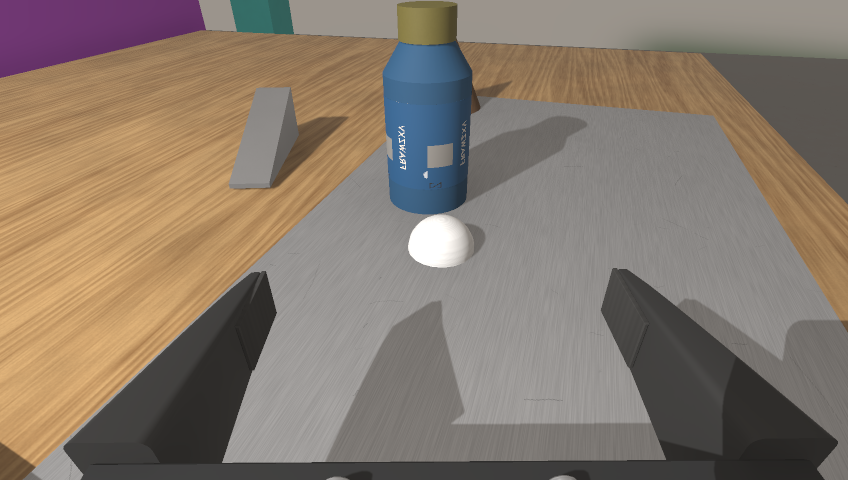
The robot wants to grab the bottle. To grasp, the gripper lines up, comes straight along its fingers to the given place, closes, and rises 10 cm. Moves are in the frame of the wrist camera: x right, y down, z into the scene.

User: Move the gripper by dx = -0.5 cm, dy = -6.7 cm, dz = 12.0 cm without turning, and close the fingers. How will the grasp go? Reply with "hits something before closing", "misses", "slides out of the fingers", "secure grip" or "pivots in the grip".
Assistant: secure grip

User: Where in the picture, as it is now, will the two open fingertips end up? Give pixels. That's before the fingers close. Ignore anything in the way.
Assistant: (337, 143) and (506, 141)

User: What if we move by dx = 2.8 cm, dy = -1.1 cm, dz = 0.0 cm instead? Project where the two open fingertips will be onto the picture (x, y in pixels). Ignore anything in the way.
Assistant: (373, 252) and (708, 250)

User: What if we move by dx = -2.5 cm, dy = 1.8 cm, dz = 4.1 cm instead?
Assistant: (243, 327) and (493, 325)

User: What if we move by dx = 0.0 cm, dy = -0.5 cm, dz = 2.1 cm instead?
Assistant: (293, 268) and (579, 266)
